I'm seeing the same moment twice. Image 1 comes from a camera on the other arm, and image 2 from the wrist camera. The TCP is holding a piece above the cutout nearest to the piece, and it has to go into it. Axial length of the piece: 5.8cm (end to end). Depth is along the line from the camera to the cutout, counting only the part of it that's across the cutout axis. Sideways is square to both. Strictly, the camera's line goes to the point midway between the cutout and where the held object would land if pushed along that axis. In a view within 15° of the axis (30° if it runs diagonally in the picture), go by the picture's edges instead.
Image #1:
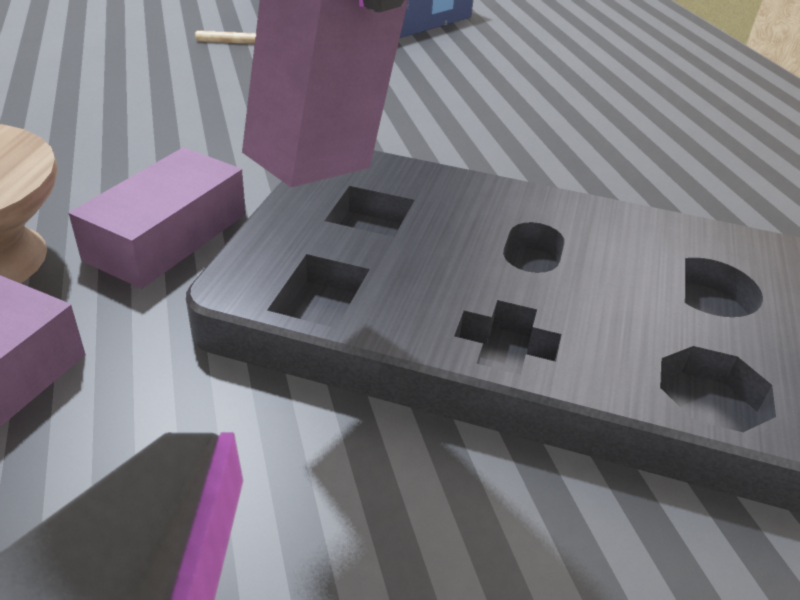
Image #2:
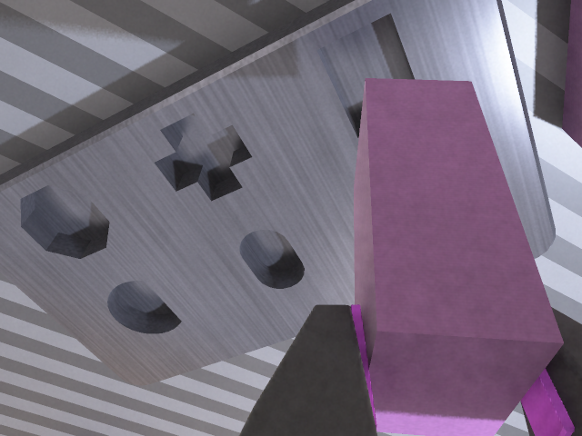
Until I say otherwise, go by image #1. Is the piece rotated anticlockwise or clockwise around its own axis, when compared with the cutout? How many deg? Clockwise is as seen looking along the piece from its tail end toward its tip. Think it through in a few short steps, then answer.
Across its tip, its midline runs from (283,144) to (332,177)
Matched to the cutout, that would run from (273,148) to (341,172)
So it's rolled about 27° clockwise
Final answer: Clockwise, 27°
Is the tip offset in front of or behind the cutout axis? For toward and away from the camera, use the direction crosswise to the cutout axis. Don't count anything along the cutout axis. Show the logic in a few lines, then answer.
Image #1: tip at (307,160), cutout at (320,288)
Image #2: tip at (406,140), cutout at (373,80)
Let g be the gap along the axis, d the offset away from image #1's camera, and s the offset to the right in image #1
s ≈ -3.2 mm
In image #1 it looks 35.9 mm out along the axis: 0.78 g + 0.63 d + 0.01 s = 35.9
In image #2 it looks 14.7 mm out along the axis: 0.36 g + 0.84 d + 0.4 s = 14.7
Solving: g = 47.0 mm, d = -1.1 mm
Final answer: In front
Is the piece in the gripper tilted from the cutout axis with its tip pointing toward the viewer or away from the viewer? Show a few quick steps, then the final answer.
If it were straight, the piece would be seen about 61° from end-on
It's seen about 65° from end-on
Its tail end leans 65 - 61 = 4° away from the viewer, so its tip points toward the viewer
Final answer: Toward
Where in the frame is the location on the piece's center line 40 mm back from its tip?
(332,15)
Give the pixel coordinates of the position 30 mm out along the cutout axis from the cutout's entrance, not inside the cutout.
(319,209)
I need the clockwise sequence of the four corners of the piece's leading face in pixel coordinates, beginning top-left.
(241,152), (321,136), (369,167), (290,187)
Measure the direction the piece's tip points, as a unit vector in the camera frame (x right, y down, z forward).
[-0.23, 0.80, 0.56]
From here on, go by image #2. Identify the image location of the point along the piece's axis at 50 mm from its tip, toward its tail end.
(434,343)
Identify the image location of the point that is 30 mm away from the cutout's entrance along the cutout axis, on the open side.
(387,121)
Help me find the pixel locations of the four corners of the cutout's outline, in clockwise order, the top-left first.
(316,50), (390,12), (425,108), (357,138)
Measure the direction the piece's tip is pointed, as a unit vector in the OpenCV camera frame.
[0.08, -0.71, 0.70]
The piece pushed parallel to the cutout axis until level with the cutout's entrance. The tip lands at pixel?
(378,70)
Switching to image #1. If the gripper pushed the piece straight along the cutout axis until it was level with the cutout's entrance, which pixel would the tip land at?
(310,291)
